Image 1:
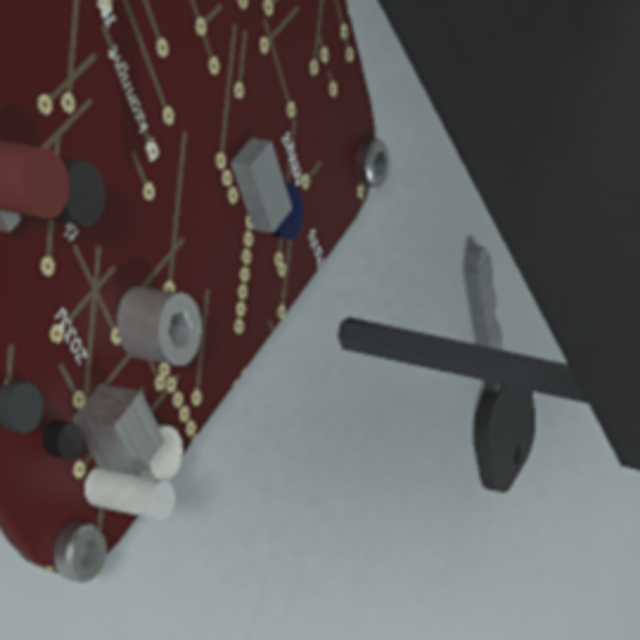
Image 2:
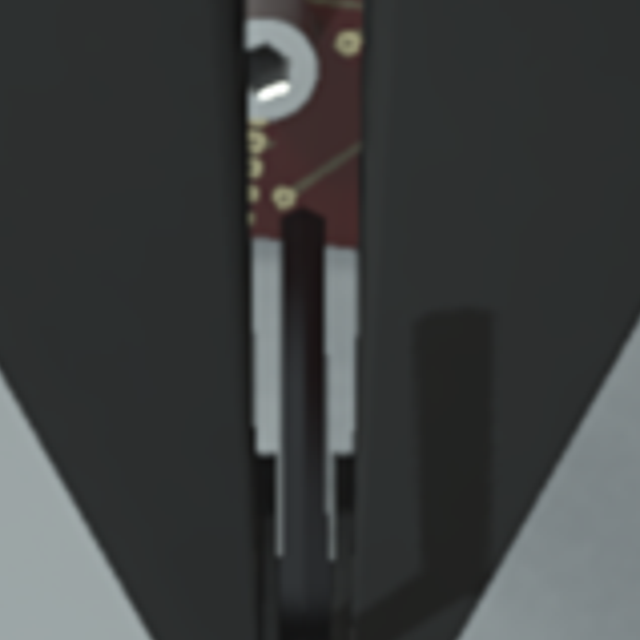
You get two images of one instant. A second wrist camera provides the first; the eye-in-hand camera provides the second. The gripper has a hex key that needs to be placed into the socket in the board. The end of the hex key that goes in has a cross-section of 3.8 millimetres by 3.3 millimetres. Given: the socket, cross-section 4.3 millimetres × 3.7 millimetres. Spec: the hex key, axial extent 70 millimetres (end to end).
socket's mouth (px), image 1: (180,329)
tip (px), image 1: (343,332)
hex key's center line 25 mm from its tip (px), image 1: (547,377)
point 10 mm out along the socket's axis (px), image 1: (255,342)
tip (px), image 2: (302,225)
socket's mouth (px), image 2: (263,70)
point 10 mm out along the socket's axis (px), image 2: (264,149)
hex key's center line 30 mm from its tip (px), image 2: (304,533)
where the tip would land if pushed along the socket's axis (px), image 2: (298,57)
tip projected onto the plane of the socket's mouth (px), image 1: (187,306)
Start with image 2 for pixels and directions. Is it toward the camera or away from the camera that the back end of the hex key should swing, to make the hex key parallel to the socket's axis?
toward
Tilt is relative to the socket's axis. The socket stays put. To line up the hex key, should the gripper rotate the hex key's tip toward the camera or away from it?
Rotate the tip 3.1° away from the camera.
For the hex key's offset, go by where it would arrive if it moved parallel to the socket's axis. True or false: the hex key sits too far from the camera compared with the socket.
False
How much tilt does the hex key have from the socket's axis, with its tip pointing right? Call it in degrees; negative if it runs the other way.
0.6
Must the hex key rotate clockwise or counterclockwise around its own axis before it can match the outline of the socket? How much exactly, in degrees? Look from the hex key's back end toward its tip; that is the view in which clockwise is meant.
clockwise, 8.4°
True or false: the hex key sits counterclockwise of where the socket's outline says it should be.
True.
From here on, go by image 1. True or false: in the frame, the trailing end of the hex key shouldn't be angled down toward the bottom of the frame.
True
